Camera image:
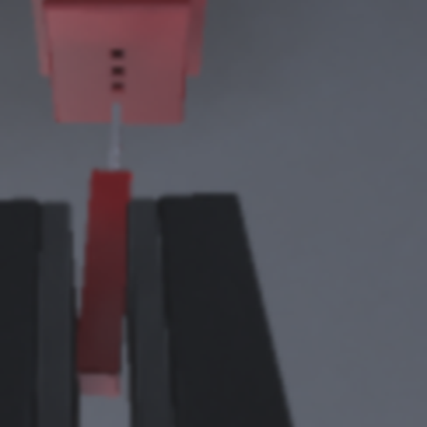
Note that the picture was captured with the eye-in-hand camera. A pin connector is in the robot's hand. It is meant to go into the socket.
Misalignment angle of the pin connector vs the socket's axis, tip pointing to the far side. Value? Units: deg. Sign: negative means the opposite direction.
-8.1
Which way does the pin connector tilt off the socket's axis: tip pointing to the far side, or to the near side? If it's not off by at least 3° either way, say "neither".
Near side
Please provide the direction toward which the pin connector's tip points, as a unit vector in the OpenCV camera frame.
[0.06, -0.91, 0.41]
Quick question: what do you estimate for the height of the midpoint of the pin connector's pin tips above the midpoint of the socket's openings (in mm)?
5.4 mm
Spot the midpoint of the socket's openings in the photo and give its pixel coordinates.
[117, 71]
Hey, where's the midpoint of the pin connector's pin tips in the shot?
[117, 118]
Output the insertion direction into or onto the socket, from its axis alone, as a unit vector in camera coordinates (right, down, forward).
[0.02, -0.85, 0.53]
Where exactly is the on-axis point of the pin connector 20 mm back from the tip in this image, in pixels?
[102, 330]
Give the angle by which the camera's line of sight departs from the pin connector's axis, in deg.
63.4°
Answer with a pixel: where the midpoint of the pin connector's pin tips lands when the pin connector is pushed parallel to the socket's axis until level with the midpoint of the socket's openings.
[118, 71]
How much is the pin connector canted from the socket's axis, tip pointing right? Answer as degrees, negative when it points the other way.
2.8
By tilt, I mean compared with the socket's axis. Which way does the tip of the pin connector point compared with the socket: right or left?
Right
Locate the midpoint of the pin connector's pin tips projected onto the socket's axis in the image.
[117, 118]
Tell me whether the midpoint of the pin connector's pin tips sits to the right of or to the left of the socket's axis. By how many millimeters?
0.0 mm
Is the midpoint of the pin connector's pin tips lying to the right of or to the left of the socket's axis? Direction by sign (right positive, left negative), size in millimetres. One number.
0.0
